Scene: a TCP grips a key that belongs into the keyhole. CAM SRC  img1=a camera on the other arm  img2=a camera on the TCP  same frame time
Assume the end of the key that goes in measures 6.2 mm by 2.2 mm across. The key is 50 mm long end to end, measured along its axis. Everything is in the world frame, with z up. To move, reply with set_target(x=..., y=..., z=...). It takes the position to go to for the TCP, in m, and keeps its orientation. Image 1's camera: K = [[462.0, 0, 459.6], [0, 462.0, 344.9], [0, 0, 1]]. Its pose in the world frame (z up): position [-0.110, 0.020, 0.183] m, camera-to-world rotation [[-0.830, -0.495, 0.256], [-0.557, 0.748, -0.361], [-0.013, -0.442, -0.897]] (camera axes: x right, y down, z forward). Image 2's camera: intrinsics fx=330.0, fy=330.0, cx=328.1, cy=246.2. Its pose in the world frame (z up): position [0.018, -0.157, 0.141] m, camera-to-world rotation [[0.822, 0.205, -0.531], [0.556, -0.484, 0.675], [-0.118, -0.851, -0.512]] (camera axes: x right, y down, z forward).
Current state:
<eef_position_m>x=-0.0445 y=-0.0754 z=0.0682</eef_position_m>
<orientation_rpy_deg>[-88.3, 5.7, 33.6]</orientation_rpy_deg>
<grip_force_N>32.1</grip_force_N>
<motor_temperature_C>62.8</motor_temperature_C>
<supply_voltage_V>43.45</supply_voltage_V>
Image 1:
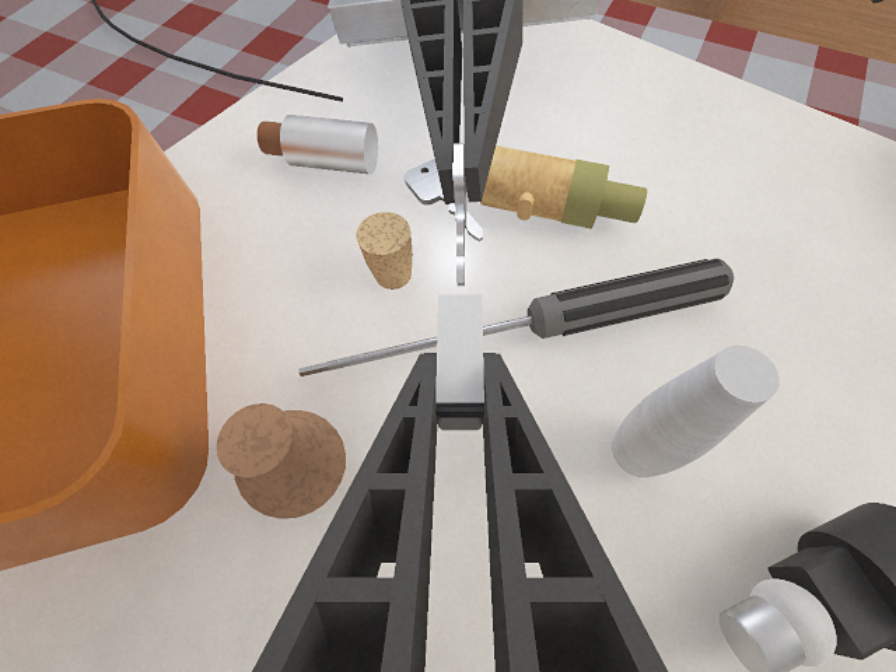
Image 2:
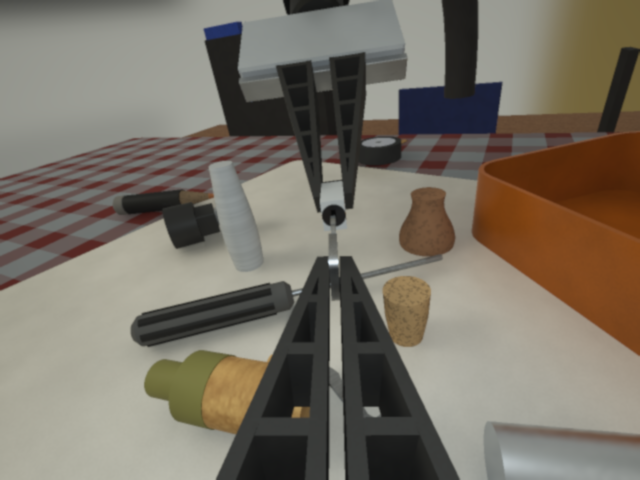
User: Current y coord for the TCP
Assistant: -0.0754
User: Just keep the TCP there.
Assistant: set_target(x=-0.0445, y=-0.0754, z=0.0682)
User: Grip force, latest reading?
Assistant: 32.1 N
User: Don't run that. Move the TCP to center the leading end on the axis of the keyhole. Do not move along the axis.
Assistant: set_target(x=-0.0443, y=-0.0754, z=0.0662)
